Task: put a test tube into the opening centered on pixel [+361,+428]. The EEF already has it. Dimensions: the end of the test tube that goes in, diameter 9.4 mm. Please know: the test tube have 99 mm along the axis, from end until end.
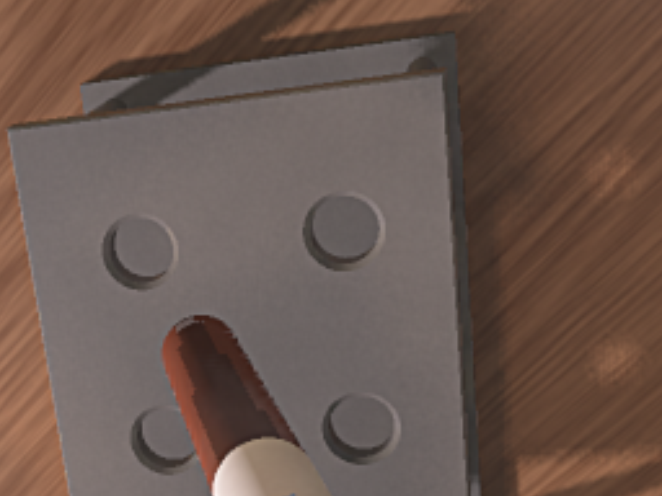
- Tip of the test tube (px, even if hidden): (199, 350)
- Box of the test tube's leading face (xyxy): [164, 317, 233, 384]
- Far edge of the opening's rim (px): (349, 456)
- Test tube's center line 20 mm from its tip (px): (221, 397)
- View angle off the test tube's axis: 16.4 deg
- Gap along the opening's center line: 44.9 mm
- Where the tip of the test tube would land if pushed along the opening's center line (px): (253, 258)

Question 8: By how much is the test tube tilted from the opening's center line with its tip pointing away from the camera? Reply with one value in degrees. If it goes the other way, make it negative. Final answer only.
8.5

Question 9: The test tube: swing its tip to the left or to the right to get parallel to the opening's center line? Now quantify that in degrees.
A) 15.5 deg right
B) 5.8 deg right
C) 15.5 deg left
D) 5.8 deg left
A

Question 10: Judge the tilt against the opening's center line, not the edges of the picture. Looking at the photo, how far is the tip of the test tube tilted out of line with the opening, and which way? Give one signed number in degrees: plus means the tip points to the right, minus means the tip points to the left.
-15.5°

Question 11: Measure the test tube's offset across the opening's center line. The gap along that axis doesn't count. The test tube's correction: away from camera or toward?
Away from the camera.

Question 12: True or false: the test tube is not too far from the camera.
True
